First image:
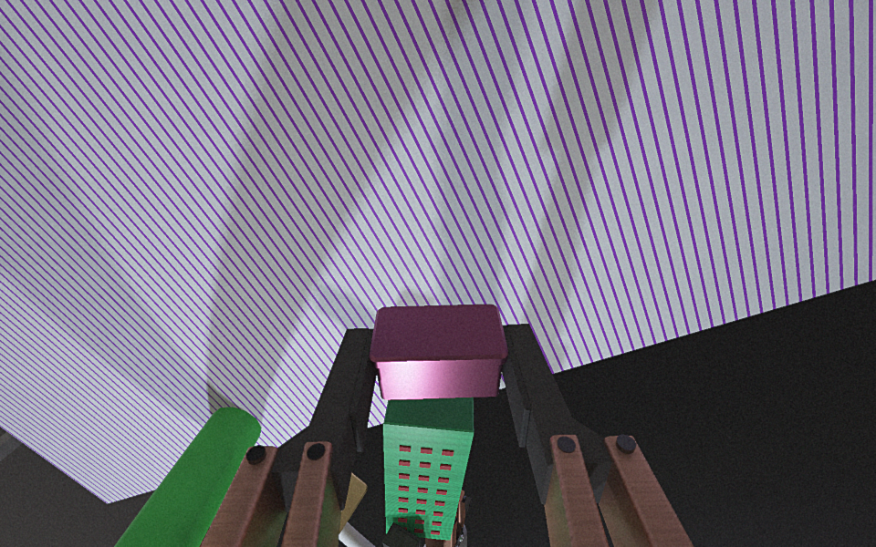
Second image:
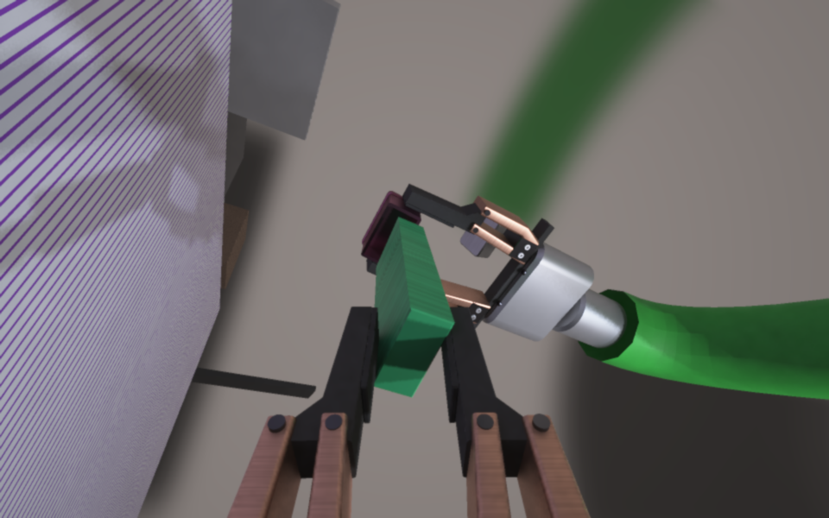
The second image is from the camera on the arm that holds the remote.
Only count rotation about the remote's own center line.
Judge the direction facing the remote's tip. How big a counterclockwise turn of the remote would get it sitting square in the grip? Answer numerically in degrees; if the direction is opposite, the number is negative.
-24
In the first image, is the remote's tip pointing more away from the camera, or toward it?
toward
